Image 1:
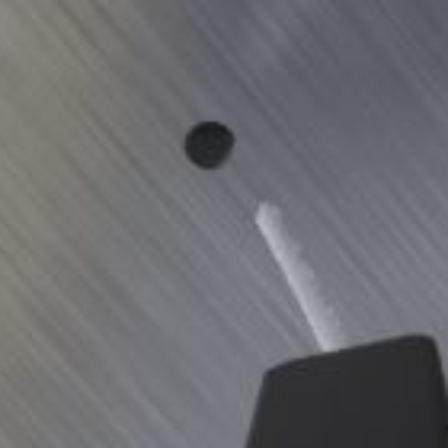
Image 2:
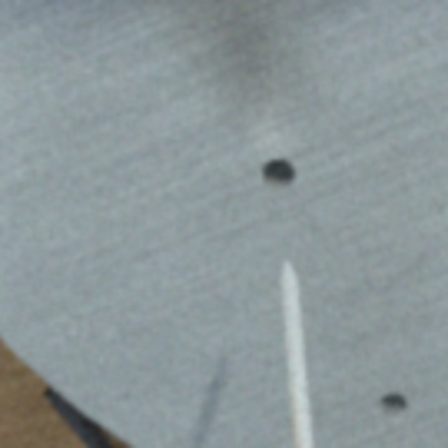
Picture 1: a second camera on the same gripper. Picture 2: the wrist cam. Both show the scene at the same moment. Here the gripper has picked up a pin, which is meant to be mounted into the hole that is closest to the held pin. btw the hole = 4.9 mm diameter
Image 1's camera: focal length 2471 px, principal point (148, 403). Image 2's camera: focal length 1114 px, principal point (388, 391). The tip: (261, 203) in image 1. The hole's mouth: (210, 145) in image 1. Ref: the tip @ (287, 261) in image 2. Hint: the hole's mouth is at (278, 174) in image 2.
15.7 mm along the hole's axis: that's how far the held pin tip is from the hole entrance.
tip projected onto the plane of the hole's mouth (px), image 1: (260, 131)
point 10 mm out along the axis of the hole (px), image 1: (208, 190)
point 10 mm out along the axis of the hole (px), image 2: (282, 208)
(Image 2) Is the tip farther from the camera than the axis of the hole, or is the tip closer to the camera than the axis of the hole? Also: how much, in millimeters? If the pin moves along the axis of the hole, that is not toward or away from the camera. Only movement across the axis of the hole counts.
5 mm farther
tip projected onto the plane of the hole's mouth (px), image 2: (280, 204)
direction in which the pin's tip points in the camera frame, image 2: [-0.12, -0.77, 0.63]
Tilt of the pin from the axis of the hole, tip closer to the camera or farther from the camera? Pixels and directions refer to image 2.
closer
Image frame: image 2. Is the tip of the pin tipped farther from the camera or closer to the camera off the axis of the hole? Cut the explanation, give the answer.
closer
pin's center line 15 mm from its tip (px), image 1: (297, 271)
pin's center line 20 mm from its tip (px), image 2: (296, 373)
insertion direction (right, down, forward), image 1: [0.03, -0.50, 0.87]
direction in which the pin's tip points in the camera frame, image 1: [-0.16, -0.45, 0.88]
